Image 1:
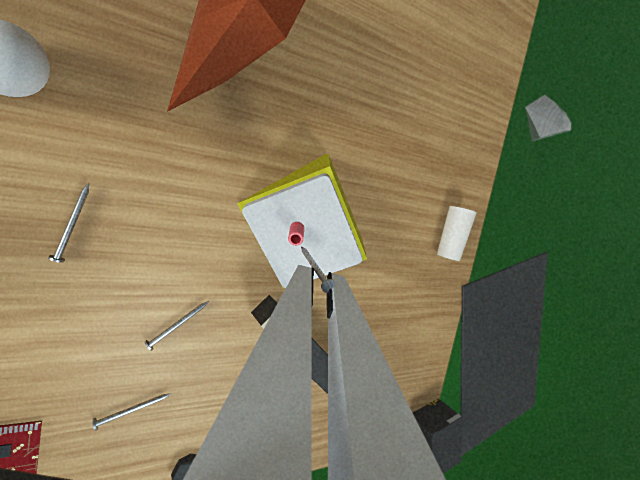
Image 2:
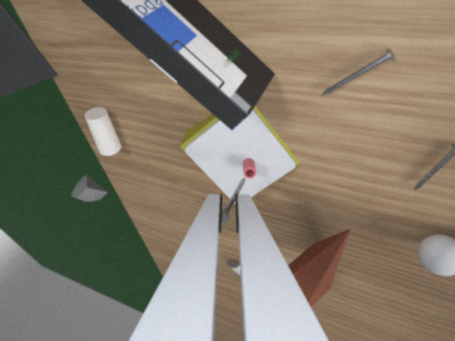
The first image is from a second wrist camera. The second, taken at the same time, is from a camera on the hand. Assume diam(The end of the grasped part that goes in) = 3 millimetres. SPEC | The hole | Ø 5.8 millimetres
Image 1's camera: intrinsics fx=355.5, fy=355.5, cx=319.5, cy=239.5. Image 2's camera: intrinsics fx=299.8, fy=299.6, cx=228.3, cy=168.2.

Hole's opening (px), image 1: [295, 239]
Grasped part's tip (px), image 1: [301, 246]
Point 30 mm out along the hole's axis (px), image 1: [291, 267]
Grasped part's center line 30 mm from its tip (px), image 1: [320, 275]
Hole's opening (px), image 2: [249, 173]
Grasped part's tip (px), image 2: [244, 177]
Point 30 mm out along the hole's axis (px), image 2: [253, 197]
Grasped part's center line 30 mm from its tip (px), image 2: [229, 206]
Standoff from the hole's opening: 6.5 mm
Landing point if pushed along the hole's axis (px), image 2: [244, 172]
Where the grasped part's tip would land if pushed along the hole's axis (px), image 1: [302, 241]
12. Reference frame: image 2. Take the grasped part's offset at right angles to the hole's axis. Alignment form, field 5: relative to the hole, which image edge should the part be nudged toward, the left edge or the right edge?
Right edge
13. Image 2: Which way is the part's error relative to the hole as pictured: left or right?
Left
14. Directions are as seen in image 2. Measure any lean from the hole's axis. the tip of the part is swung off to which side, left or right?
right
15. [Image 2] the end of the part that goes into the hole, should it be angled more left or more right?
left
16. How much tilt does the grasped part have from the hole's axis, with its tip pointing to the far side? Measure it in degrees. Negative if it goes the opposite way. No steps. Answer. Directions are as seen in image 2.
-3.2
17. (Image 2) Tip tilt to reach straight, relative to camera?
3.2° away from the camera.
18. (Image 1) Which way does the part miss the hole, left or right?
right
